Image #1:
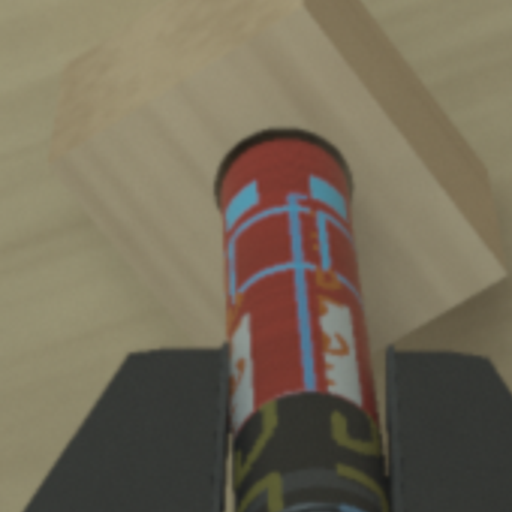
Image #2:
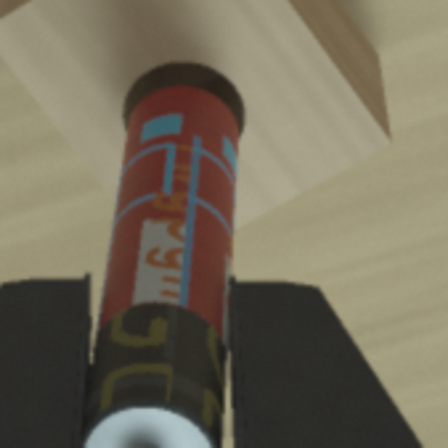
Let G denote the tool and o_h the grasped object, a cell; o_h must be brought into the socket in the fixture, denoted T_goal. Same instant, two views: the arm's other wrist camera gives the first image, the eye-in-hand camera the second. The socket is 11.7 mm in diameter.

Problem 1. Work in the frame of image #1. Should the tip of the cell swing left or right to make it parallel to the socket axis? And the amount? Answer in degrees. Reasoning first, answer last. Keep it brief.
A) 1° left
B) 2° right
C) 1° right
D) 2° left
Tip at [284, 192]
30 mm back along its center line: [305, 430]
If it were straight, that would be at [291, 429]
The difference has a component of 13.7 px right
At about 14.33 px/mm, that's 13.7 / 14.33 = 1.0 mm
Its rear end leans asin(1.0 / 30) = 2° that way, so its tip points left
Final answer: B
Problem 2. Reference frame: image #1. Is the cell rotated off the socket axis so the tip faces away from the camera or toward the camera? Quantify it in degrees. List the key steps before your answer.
If it were straight, the cell would be seen about 32° from end-on
It's seen about 33° from end-on
Its rear end leans 33 - 32 = 1° away from the camera, so its tip points toward the camera
Final answer: Toward, 1°
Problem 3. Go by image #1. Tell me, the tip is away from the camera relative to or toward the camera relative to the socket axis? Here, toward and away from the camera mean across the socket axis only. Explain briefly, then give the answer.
Image #1: tip at [284, 192], socket at [283, 188]
Image #2: tip at [183, 132], socket at [183, 115]
Let g be the gap along the axis, d the offset away from image #1's camera, and s the offset to the right in image #1
s ≈ 0.0 mm
In image #1 it looks 0.3 mm out along the axis: 0.53 g + 0.85 d = 0.3
In image #2 it looks 1.6 mm out along the axis: 0.52 g - 0.85 d + 0.05 s = 1.6
Solving: g = 1.8 mm, d = -0.8 mm
Final answer: Toward
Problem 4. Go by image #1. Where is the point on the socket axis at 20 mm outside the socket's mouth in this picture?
[288, 335]
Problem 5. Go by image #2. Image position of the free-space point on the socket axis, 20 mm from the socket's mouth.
[178, 241]
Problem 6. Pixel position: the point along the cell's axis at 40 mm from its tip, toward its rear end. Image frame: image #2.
[153, 424]
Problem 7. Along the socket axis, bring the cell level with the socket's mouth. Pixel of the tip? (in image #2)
[183, 122]
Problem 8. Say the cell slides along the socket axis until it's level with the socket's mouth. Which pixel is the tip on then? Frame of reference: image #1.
[283, 180]
